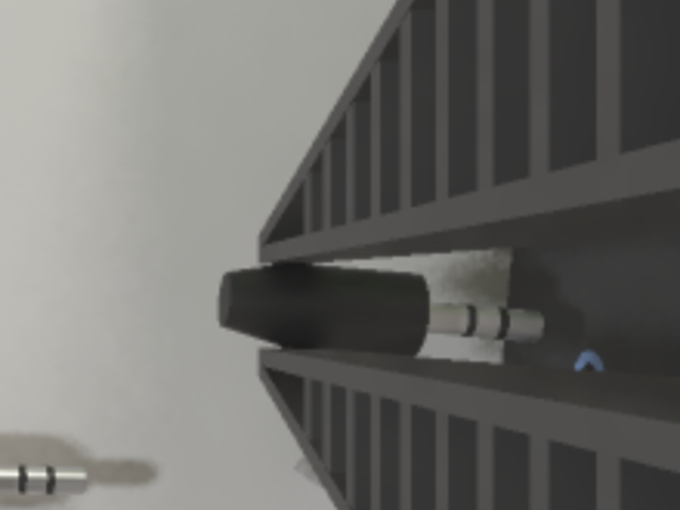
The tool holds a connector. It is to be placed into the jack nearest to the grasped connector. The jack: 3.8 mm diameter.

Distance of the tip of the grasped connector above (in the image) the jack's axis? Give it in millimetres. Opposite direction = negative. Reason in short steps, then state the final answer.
Tip at [540, 327], jack at [588, 379]
Gap along the axis ≈ 5.9 mm
Pushed straight in, it lands at [592, 330]
Its miss has a component of 48.4 px up in the image
Scale that way ≈ 9.0 px/mm
Offset = 48.4 / 9.0 = 5.4 mm
So: 5.4
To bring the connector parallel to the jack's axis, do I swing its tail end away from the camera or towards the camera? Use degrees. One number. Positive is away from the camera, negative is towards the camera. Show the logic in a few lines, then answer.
If it were straight, the connector would be seen about 63° from end-on
It's seen about 66° from end-on
Its tail end leans 66 - 63 = 3° away from the camera, so its tip points towards the camera
So: -3
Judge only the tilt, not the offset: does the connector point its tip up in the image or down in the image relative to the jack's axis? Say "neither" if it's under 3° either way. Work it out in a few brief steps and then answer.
Tip at [540, 327]
30 mm back along its center line: [269, 303]
If it were straight, that would be at [273, 307]
The difference has a component of 4.5 px up in the image
At about 9.04 px/mm, that's 4.5 / 9.04 = 0.5 mm
Its tail end leans asin(0.5 / 30) = 1° that way, so its tip points down in the image
So: neither
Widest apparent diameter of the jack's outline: 34 px
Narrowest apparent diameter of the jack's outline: 18 px
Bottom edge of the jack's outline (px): [587, 396]
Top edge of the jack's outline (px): [589, 362]
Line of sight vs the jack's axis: 61°
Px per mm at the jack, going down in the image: 9.0
